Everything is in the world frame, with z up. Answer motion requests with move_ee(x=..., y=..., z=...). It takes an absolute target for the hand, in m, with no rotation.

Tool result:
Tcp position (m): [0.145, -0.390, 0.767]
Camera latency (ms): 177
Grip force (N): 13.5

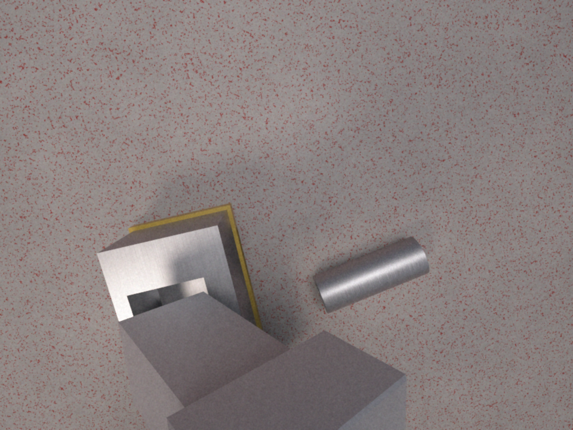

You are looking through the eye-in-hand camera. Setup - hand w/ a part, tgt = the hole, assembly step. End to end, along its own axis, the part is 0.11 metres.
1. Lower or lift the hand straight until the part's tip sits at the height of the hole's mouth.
move_ee(x=0.145, y=-0.390, z=0.747)

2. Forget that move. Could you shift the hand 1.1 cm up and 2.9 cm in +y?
move_ee(x=0.145, y=-0.361, z=0.778)
